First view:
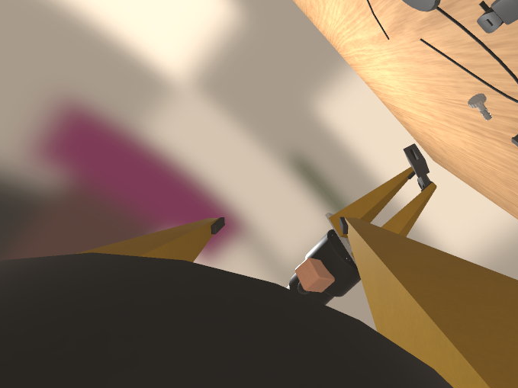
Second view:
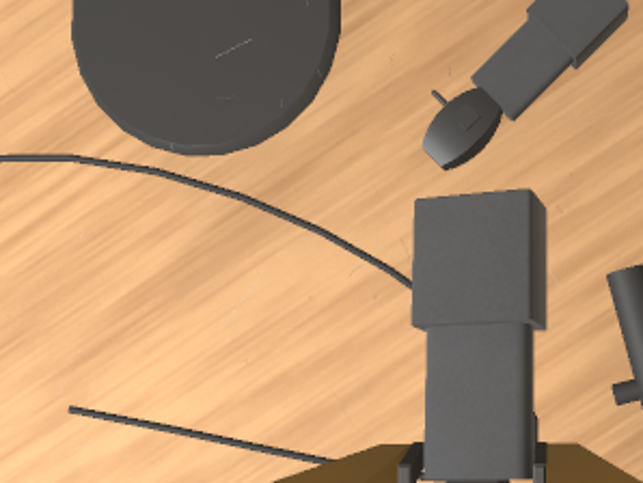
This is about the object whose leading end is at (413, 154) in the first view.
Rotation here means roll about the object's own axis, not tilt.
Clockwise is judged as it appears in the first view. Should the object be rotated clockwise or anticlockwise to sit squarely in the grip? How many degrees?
Anticlockwise, 14°
